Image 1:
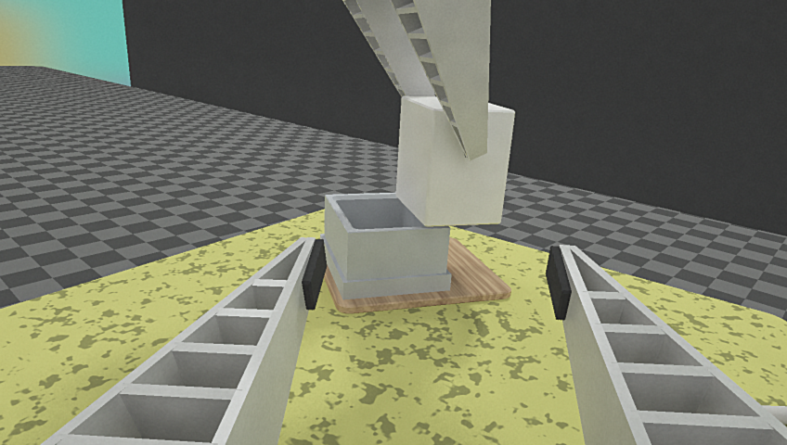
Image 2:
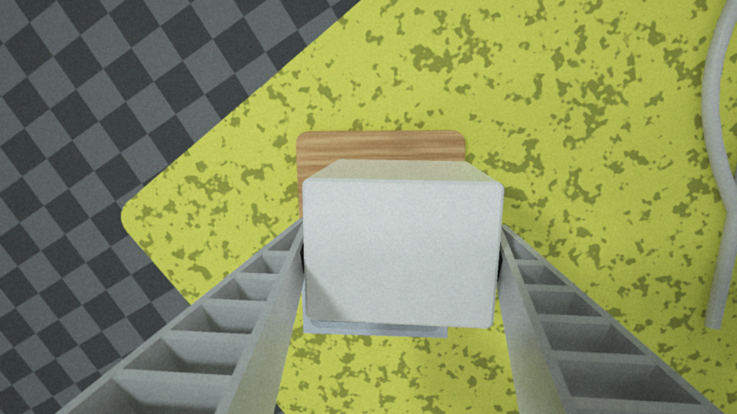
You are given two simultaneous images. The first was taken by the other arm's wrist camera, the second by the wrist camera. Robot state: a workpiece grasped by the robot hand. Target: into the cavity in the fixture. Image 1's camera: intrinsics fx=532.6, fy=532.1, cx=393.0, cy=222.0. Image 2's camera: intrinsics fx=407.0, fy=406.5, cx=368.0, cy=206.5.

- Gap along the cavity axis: 2.4 mm
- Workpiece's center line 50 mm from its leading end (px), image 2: [399, 251]
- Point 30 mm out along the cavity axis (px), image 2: [367, 314]
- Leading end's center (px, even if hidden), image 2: [400, 211]
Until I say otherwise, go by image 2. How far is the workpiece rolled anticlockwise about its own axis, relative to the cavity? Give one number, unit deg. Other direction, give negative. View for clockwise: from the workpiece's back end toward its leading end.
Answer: -1
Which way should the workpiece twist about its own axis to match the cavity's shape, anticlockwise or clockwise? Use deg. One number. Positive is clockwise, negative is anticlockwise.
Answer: -1
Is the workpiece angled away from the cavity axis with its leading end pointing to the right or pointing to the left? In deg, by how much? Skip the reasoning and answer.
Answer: 0°
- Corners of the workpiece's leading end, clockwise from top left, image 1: [396, 196], [461, 195], [500, 223], [425, 226]
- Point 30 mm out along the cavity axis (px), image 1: [385, 152]
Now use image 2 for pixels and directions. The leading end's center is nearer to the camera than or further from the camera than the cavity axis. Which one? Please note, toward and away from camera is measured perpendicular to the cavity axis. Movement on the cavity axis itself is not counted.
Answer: Nearer
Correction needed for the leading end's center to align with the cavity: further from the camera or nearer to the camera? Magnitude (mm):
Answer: Further, 31.0 mm
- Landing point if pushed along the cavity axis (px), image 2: [400, 209]
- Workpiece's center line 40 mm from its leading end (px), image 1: [452, 131]
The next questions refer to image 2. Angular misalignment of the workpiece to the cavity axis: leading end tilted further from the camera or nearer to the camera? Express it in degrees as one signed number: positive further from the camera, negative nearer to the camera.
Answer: 0
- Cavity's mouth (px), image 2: [374, 280]
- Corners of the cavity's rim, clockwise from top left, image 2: [310, 232], [438, 234], [435, 327], [314, 323]
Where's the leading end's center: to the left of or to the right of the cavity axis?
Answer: Right
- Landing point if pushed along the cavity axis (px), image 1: [444, 213]
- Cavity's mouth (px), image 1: [383, 209]
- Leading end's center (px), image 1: [445, 209]
